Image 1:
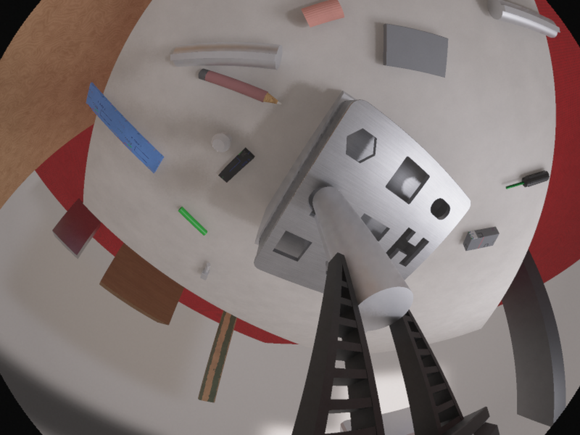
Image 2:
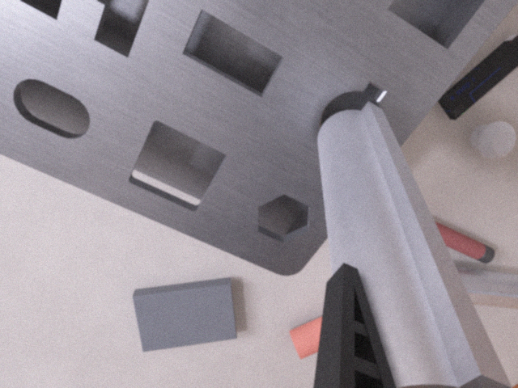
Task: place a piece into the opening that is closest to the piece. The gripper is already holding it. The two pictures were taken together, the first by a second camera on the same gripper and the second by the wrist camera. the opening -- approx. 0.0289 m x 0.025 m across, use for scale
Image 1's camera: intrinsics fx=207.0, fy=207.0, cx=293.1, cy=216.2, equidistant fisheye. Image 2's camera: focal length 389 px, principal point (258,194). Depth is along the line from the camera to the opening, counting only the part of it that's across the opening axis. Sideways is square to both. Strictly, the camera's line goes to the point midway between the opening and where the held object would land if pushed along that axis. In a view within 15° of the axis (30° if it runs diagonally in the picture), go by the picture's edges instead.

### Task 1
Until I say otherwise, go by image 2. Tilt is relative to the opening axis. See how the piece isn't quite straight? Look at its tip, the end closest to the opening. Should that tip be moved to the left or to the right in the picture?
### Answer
Left

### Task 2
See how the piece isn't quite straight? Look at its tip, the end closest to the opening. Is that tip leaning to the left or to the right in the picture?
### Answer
Right

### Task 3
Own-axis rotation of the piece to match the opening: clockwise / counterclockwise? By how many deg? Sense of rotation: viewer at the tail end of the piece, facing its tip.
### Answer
0 degrees

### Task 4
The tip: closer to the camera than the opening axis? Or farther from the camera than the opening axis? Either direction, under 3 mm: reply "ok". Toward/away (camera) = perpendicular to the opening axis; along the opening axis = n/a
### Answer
ok

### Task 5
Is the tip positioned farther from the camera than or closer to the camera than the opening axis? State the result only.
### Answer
farther

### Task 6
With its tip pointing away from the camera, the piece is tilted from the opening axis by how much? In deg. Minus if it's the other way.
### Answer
-2

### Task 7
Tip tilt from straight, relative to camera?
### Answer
2° toward the camera.
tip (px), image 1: (328,201)
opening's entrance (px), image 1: (323,201)
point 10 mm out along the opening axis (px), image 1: (325,207)
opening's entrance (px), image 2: (352,123)
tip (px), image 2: (349,139)
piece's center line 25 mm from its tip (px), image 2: (357,172)
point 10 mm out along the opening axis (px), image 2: (357,132)
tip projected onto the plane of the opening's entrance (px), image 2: (345,131)
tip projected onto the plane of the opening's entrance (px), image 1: (326,197)

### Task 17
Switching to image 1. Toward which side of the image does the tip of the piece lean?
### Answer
Left

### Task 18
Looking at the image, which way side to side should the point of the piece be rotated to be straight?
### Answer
Right

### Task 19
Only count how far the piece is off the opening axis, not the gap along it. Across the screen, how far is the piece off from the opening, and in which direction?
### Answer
3.3 mm to the right

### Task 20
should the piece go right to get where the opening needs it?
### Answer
no
